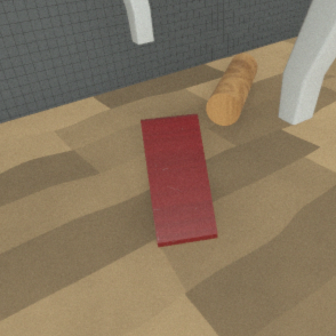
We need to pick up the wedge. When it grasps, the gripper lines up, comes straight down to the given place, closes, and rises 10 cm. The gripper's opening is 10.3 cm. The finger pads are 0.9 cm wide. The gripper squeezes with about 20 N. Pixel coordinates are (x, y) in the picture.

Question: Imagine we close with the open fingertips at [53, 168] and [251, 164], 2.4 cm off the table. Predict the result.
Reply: It's held firmly, and lifts cleanly.
